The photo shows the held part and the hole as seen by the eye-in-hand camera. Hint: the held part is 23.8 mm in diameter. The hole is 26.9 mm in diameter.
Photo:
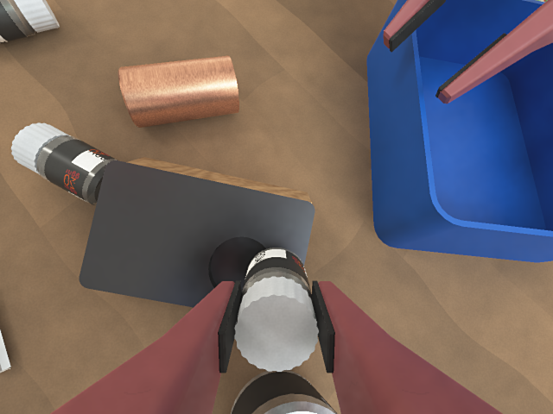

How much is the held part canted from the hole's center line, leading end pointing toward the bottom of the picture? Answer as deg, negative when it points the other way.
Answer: -11

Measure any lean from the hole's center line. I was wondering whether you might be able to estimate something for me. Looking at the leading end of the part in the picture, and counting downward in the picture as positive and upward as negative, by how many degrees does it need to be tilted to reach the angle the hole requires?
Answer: +11°

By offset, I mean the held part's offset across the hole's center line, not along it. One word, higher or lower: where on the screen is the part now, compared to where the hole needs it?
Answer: lower

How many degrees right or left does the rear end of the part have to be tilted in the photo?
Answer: 5° right.

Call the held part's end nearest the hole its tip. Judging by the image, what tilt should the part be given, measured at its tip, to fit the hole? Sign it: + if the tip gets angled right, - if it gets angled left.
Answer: -5°

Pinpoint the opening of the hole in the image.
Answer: [241, 269]

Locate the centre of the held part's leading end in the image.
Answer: [276, 273]

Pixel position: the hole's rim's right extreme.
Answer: [273, 268]

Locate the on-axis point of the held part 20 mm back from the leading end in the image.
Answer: [276, 296]

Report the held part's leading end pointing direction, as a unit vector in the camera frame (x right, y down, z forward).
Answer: [0.00, -0.15, 0.99]

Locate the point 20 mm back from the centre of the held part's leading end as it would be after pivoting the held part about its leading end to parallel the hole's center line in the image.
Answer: [281, 285]

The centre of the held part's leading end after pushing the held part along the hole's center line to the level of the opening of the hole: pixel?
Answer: [276, 272]
